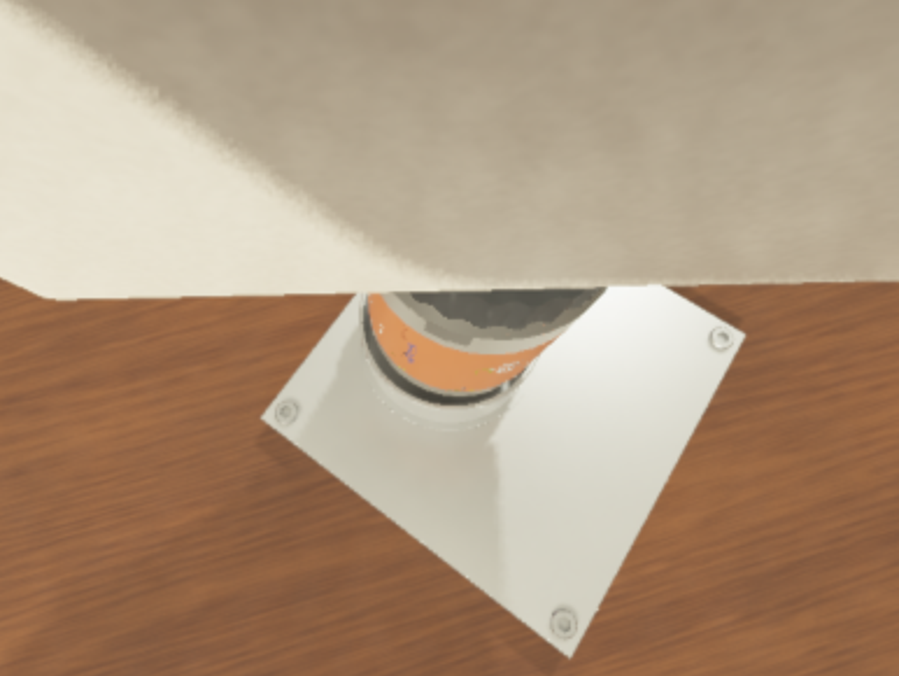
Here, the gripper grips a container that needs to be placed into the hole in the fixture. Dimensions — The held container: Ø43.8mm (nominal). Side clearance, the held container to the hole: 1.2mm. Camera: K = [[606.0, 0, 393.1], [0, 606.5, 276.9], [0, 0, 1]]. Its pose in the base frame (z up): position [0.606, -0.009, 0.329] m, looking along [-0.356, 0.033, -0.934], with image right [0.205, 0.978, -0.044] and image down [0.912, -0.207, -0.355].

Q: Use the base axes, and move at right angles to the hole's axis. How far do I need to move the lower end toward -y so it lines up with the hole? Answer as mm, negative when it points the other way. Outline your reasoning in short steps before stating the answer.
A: Move to the right ≈ -0.9 mm, along [0.38, 0.92, 0.00]
Move away from the viewer ≈ -0.7 mm, along [-0.92, 0.38, 0.00]
y: -0.9 × 0.92 + -0.7 × 0.38 = -1.1 mm
=> +1.1
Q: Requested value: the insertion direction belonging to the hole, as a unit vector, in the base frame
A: [0.00, 0.00, -1.00]
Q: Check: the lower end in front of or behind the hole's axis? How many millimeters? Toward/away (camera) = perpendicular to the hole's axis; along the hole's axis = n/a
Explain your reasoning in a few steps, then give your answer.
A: Lower end at [455, 310], hole at [451, 316]
Gap along the axis ≈ 3.0 mm
Pushed straight in, it lands at [455, 314]
Its miss has a component of 2.6 px away from the viewer
Scale that way ≈ 3.69 px/mm
Offset = 2.6 / 3.69 = 0.7 mm
=> behind, 0.7 mm
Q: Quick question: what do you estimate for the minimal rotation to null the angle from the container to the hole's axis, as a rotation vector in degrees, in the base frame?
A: [3, -2, 0]
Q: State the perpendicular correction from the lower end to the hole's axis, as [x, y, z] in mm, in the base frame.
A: [0.3, -1.1, 0.0]
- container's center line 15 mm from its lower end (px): [462, 292]
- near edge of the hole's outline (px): [437, 404]
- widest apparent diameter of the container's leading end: 157 px
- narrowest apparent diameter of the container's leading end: 148 px
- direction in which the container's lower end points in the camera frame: [-0.01, 0.33, 0.94]
